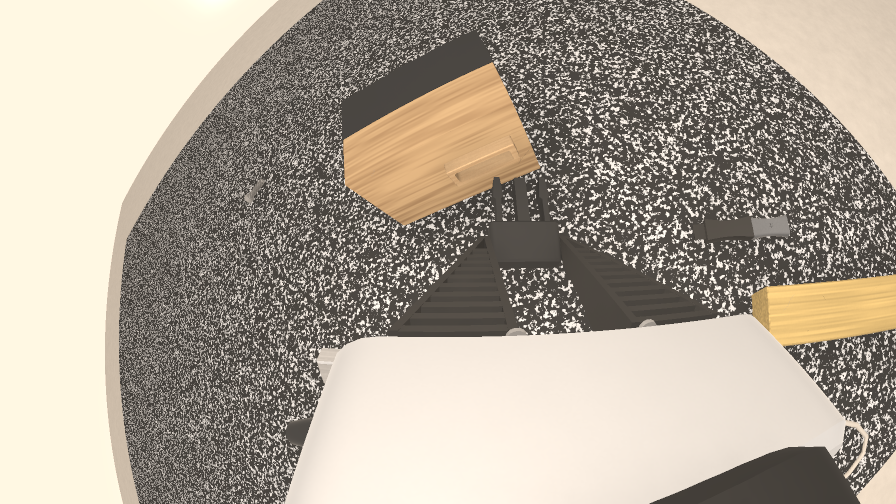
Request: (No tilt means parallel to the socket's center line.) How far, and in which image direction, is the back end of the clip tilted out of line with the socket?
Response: 12° to the left

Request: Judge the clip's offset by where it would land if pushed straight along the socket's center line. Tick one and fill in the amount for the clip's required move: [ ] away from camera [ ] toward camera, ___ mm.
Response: Toward camera, 11 mm

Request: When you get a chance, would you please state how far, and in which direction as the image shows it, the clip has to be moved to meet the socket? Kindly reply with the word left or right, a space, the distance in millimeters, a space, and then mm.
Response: left 13 mm

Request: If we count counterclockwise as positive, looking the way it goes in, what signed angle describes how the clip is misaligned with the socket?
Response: -24°

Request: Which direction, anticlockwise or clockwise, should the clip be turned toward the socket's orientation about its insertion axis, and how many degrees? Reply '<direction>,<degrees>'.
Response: anticlockwise,24

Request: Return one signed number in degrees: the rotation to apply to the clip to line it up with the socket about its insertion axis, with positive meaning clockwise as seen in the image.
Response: -24
